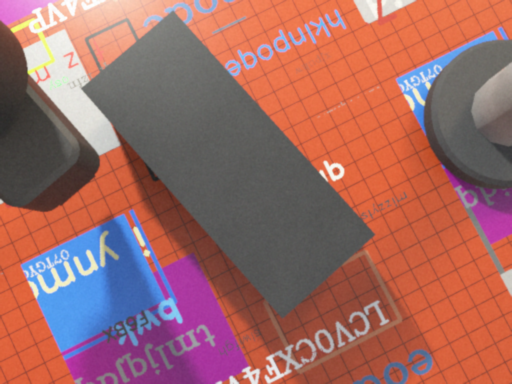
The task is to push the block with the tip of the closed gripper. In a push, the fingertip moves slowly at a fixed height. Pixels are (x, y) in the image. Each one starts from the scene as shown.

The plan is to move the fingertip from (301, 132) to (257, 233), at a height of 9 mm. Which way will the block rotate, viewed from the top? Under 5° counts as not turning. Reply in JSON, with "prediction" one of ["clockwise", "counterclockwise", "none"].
{"prediction": "clockwise"}

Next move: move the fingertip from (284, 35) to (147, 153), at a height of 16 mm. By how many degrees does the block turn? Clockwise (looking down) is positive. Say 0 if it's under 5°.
-40

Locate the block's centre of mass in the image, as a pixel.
(228, 168)

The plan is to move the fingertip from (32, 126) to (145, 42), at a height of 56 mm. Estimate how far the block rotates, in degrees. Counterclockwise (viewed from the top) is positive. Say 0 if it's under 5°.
-22

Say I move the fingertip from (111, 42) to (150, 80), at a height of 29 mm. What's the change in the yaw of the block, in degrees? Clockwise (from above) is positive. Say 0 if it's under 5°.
0

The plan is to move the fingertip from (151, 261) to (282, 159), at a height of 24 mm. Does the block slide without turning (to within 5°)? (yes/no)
no

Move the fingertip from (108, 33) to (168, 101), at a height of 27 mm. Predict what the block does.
It slides along with almost no turn.

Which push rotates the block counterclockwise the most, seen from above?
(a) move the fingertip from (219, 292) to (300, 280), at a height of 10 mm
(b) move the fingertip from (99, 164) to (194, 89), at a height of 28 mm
(a)

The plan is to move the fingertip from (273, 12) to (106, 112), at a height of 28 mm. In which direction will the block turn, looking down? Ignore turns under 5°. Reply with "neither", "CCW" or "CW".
CCW

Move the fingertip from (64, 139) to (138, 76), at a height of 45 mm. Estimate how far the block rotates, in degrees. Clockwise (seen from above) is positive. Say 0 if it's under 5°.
17
